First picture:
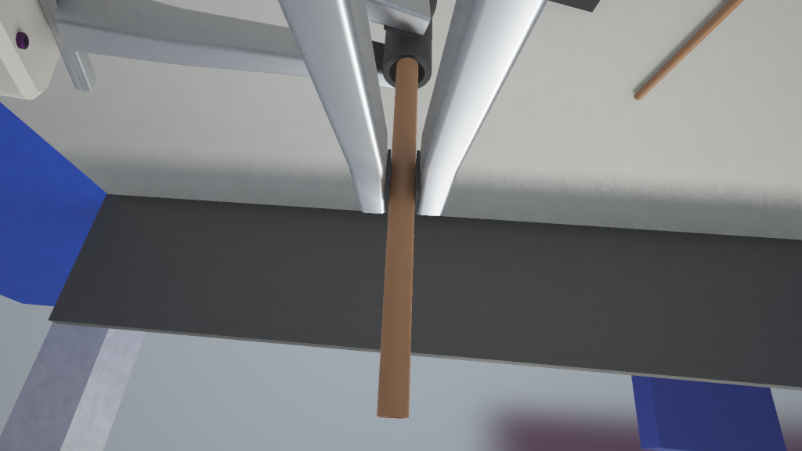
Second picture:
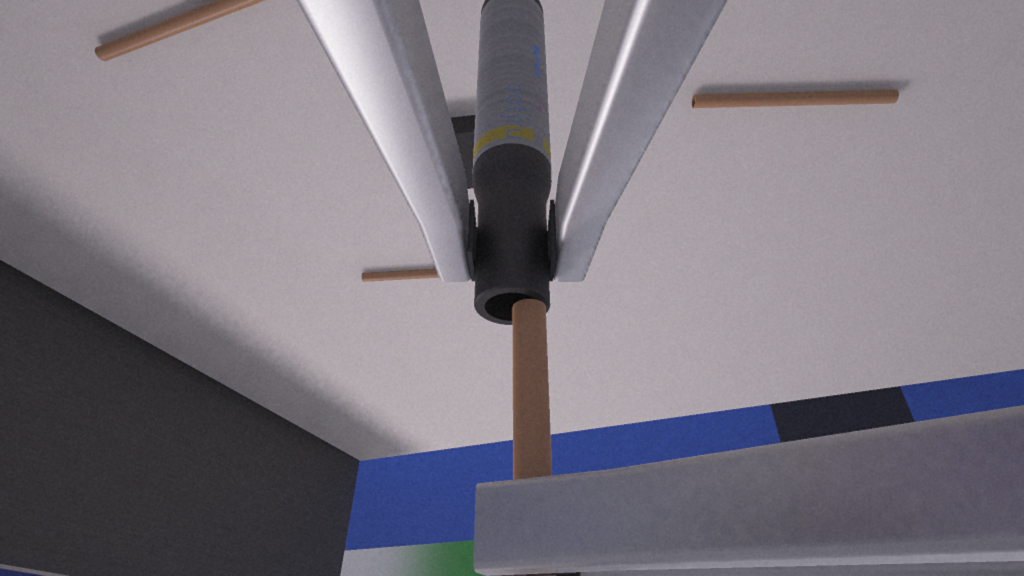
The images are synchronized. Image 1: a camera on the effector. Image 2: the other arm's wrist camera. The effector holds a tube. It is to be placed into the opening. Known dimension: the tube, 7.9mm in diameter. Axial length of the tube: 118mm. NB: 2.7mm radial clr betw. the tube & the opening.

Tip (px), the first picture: (407, 66)
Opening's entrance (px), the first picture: (407, 73)
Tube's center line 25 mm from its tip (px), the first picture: (405, 120)
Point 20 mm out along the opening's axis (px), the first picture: (405, 115)
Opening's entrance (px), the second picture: (512, 307)
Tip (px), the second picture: (529, 307)
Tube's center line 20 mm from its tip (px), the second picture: (530, 386)
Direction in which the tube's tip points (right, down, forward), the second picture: [0.00, -0.85, 0.53]
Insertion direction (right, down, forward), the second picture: [0.00, -0.85, 0.53]
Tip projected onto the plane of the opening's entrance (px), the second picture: (529, 304)
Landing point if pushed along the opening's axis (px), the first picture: (407, 64)
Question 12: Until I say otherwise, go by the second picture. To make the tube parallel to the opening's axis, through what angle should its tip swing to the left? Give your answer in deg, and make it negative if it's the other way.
0
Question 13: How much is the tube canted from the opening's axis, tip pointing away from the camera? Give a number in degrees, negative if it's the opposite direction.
0
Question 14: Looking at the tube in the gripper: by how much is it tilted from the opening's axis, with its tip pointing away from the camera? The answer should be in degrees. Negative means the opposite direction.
0
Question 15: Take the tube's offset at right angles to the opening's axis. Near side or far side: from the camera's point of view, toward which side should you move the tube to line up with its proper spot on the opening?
Far side
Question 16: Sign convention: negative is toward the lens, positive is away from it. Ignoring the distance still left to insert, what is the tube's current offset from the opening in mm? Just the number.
-1
